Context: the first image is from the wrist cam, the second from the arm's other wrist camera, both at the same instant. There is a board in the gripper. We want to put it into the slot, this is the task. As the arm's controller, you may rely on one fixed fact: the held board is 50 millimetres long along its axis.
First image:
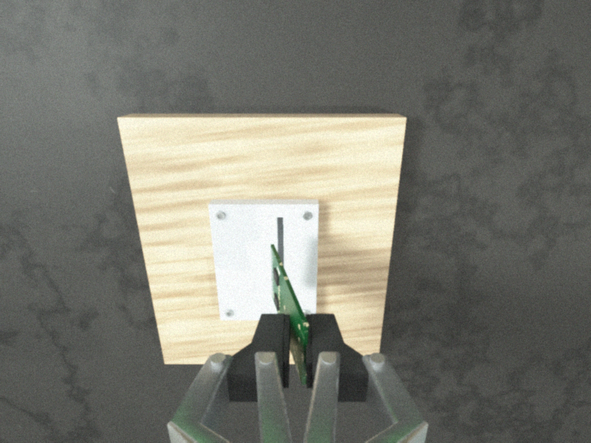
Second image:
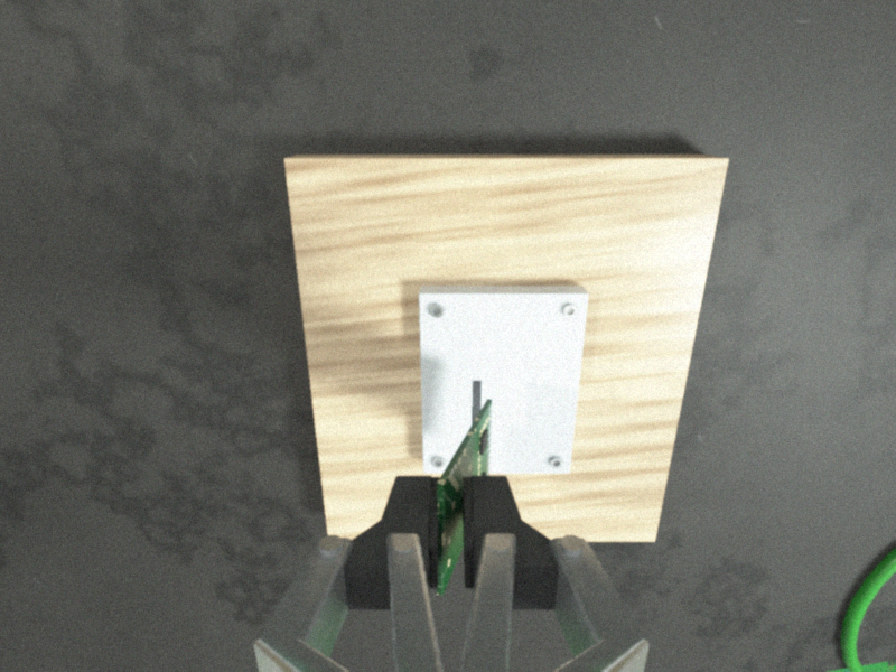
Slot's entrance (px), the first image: [280, 246]
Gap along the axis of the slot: 18.7 mm

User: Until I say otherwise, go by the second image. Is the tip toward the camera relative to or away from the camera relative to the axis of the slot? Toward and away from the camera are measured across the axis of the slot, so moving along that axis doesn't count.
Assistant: Toward

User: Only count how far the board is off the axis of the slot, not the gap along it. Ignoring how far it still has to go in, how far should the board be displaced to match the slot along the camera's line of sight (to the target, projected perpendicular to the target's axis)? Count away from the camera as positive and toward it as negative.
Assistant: +3.2 mm
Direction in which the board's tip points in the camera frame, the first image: [-0.28, -0.49, 0.83]
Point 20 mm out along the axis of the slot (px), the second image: [478, 454]
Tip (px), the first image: [272, 271]

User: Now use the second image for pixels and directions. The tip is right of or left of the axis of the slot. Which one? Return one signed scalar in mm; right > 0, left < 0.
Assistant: 3.3

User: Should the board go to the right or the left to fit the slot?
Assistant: It should go to the left.
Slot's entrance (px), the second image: [476, 420]
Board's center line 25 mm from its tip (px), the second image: [468, 484]
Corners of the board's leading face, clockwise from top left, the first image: [270, 244], [273, 243], [274, 295], [271, 296]
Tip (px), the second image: [488, 443]

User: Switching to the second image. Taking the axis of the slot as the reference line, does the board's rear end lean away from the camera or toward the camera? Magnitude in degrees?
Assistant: 8.7° toward

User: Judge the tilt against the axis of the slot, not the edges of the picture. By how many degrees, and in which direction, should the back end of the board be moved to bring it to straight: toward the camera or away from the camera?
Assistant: 8.7°, away from the camera
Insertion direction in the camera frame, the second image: [0.00, -0.40, 0.92]
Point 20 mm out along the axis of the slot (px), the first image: [278, 265]
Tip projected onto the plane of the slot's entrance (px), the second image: [484, 412]
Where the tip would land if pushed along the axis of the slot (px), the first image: [275, 252]

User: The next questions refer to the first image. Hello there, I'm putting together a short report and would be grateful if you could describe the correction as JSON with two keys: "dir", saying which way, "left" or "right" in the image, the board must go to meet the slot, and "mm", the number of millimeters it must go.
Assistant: {"dir": "right", "mm": 2.5}

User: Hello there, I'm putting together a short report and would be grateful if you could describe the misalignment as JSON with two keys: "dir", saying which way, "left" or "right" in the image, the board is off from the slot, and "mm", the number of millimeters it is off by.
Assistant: {"dir": "left", "mm": 2.5}

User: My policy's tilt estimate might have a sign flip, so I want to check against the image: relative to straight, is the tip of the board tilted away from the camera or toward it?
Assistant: The tip is tilted toward the camera.

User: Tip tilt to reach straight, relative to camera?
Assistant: 4.9° away from the camera.
